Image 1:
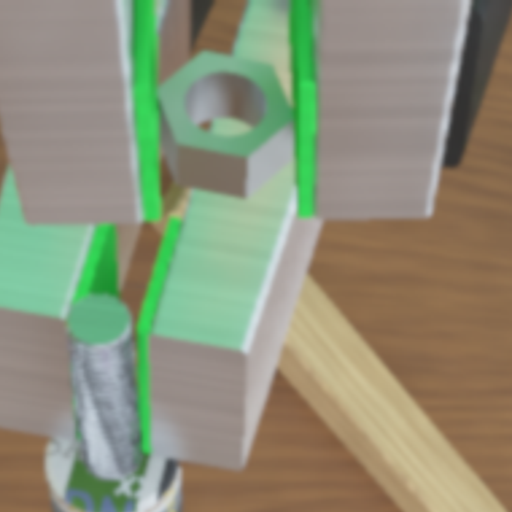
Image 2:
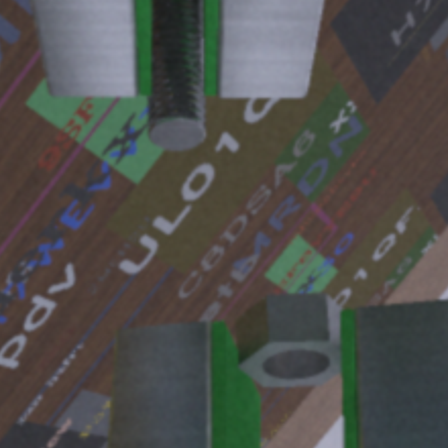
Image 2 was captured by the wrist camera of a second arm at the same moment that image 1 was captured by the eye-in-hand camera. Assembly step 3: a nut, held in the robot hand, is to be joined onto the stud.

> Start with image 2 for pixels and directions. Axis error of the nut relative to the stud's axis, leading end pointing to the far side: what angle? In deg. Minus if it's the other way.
1
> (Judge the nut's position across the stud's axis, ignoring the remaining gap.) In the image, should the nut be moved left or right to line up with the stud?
Left
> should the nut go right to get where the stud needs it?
no
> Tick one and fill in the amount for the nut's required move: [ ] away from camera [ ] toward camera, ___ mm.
Away from camera, 3 mm
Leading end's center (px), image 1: (223, 149)
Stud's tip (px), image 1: (98, 319)
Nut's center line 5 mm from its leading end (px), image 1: (225, 104)
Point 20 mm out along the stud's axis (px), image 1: (83, 167)
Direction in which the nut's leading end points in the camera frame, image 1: [-0.07, 0.42, 0.91]
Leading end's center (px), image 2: (292, 315)
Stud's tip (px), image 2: (176, 135)
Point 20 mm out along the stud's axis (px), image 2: (178, 316)
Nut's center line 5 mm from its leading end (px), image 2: (296, 363)
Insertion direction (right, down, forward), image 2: [-0.02, -0.96, 0.29]
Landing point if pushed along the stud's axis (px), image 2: (286, 118)
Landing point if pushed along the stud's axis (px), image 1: (225, 314)
